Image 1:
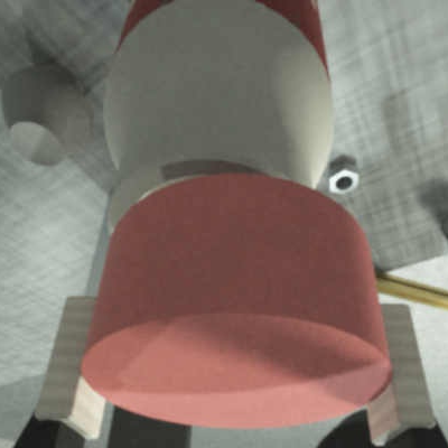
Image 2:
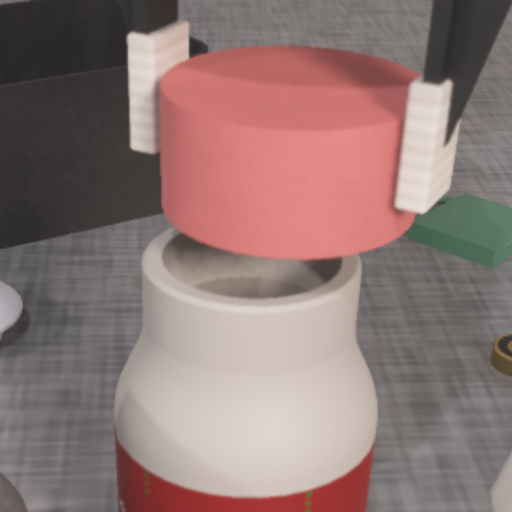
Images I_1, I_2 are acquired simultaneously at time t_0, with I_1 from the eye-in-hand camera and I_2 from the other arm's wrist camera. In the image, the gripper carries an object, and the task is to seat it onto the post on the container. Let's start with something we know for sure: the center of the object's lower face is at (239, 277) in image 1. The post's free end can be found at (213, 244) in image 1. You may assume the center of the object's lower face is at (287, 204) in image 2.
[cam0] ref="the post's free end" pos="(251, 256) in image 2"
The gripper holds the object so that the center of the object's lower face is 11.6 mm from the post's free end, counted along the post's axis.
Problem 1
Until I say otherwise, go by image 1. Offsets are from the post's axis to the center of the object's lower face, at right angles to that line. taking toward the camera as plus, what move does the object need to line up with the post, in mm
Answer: -3.7 mm

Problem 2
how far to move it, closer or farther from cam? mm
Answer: farther, 3.7 mm

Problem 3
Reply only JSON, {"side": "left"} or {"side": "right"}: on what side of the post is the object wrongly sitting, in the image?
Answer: {"side": "right"}

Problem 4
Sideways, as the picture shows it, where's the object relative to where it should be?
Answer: Too far right

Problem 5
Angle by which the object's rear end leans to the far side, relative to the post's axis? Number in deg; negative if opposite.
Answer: 0
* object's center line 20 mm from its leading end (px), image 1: (237, 367)
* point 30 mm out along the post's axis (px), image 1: (205, 366)
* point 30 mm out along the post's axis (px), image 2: (257, 114)
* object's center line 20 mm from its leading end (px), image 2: (293, 106)
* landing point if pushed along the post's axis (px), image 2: (284, 256)
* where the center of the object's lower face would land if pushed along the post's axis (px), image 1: (240, 234)
